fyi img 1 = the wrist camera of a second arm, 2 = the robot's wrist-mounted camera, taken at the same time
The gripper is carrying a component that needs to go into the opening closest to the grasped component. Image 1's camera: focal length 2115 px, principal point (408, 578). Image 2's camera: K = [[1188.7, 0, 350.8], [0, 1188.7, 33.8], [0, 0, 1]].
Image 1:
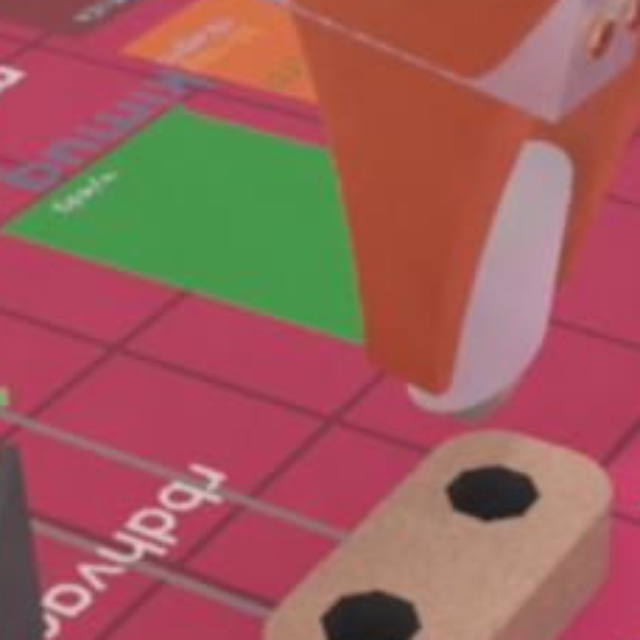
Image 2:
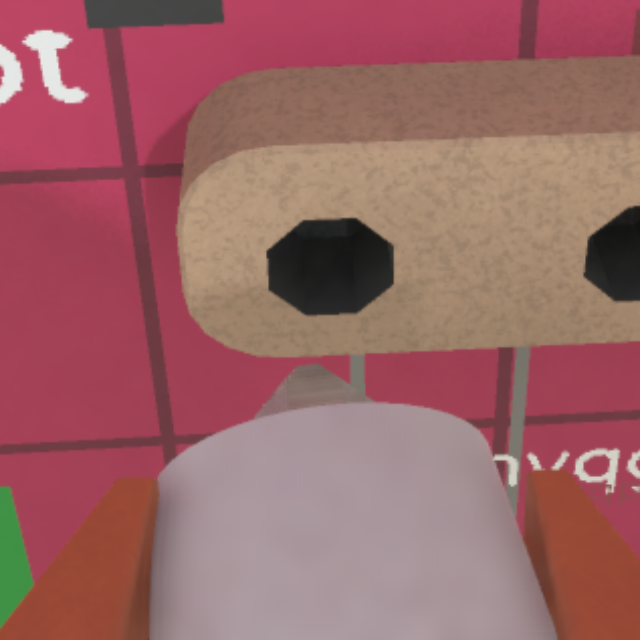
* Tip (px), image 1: (468, 412)
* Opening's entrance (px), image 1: (492, 493)
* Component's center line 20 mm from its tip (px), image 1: (484, 300)
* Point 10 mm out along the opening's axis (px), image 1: (492, 433)
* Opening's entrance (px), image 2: (330, 268)
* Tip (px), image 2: (309, 385)
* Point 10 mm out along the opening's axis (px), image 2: (335, 341)
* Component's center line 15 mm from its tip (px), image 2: (328, 499)
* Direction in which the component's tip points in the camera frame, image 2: [-0.14, -0.35, 0.93]
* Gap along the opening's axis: 10.2 mm
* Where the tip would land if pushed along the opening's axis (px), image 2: (306, 309)
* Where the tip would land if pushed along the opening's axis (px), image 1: (468, 472)

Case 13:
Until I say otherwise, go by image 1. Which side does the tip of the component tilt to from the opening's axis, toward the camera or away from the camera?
Away

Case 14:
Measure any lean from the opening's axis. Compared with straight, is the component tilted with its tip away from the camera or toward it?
It's tilted with its tip away from the camera.

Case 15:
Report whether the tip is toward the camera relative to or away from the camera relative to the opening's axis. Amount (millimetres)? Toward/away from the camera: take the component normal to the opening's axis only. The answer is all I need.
4.8 mm away

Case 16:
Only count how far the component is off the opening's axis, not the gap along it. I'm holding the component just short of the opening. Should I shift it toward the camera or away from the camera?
I should shift it toward the camera.

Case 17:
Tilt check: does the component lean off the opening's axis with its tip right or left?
Left

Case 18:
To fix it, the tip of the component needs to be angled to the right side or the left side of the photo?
It needs to be angled to the right side.

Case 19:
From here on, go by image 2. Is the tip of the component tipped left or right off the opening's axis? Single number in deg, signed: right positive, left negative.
-5

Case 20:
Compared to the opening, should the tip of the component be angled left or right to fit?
Right.
